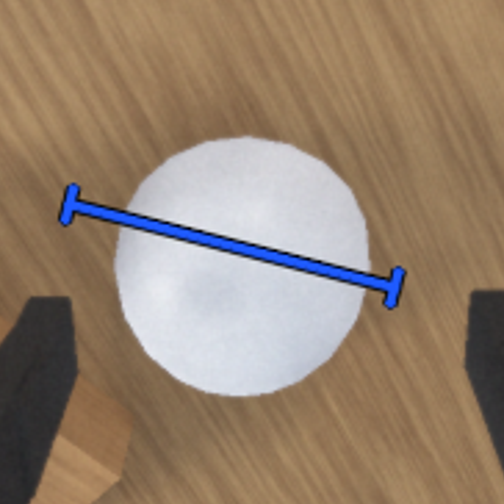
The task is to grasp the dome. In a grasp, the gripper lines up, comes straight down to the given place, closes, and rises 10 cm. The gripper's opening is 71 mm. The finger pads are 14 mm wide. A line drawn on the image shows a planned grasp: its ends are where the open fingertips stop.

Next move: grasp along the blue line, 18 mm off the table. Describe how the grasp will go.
It slips out of the fingers as they lift.
